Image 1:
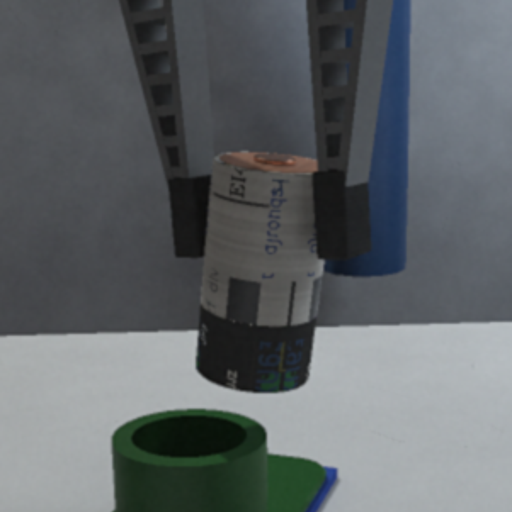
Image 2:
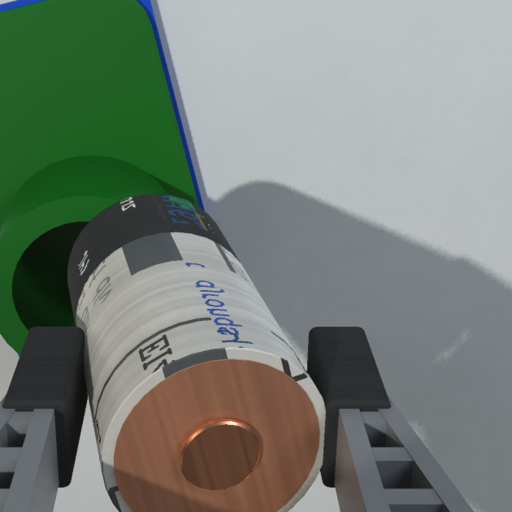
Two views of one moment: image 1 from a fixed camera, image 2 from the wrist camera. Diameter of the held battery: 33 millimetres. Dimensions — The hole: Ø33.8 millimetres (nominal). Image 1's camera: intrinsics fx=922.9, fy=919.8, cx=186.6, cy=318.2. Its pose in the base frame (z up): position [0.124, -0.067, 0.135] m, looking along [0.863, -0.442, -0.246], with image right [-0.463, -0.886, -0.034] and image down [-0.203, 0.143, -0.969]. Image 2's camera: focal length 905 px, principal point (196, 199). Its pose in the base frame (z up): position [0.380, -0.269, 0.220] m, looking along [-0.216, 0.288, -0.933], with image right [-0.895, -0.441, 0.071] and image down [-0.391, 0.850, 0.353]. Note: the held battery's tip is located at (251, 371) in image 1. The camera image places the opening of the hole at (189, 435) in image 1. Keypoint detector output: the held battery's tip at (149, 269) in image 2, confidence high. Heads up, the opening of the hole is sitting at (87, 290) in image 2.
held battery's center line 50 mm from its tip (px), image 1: (269, 202)
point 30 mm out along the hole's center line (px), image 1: (185, 336)
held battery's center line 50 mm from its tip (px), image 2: (202, 408)
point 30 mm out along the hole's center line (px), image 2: (81, 359)
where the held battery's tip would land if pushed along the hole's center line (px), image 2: (147, 234)
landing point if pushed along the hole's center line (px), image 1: (252, 430)

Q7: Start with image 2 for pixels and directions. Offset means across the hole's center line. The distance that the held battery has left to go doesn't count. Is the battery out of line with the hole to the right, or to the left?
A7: right

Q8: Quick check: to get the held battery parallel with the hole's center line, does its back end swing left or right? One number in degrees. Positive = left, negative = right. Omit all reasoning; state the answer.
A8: +8

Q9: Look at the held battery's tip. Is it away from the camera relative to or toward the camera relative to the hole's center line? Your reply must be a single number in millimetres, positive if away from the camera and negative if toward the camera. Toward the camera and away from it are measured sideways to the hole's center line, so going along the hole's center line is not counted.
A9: -14.0

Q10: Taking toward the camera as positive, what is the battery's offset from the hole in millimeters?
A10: 14.0 mm

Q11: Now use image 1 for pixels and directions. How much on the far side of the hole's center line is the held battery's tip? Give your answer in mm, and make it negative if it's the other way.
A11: +3.2

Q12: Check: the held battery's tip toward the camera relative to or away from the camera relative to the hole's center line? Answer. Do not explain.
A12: away

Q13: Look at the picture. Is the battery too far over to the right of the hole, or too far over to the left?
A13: right

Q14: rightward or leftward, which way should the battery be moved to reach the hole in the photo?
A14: leftward
